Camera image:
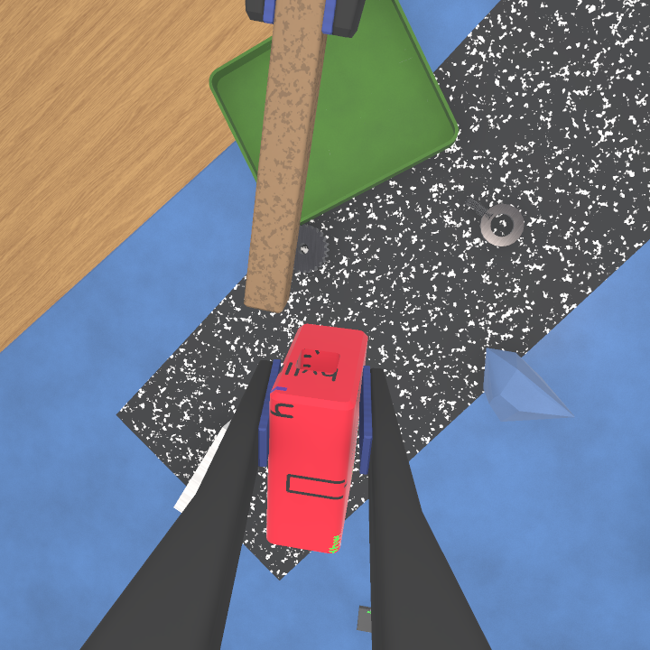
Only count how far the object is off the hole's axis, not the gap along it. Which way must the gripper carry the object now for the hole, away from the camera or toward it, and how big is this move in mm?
Toward the camera, 5 mm.
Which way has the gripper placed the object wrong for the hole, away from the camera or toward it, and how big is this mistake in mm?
Away from the camera, 5 mm.
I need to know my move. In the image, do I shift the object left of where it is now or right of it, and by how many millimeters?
Right of it, 17 mm
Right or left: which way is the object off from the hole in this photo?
It's off to the left.
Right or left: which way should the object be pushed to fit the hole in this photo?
It should be pushed to the right.
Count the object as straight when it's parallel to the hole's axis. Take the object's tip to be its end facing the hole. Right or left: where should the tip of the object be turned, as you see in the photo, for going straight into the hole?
right
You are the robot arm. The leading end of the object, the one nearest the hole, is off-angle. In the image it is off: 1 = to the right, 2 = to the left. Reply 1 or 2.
2
